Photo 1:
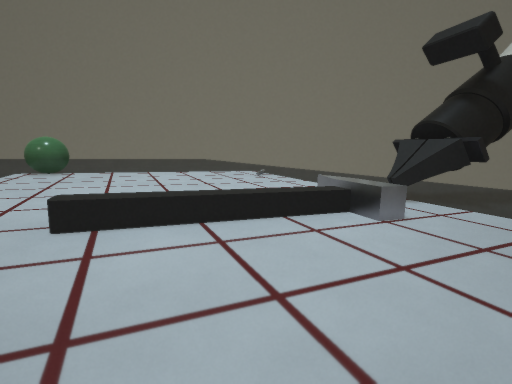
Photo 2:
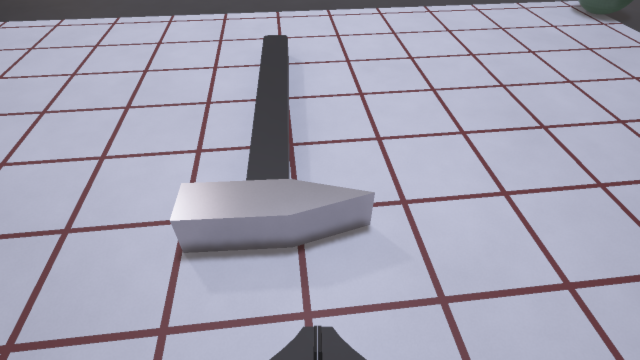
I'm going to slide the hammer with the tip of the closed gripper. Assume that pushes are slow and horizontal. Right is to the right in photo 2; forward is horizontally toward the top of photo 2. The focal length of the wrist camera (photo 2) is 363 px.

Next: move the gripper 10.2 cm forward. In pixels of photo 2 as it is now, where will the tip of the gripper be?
[318, 153]

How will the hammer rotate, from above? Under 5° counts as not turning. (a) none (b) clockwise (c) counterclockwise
c
